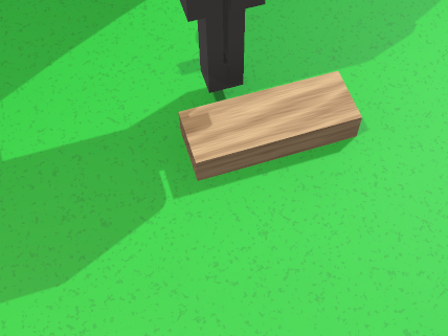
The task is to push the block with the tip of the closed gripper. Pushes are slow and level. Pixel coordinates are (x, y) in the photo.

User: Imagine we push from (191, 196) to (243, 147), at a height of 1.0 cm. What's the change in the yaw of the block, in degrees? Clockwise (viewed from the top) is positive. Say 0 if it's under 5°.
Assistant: 17
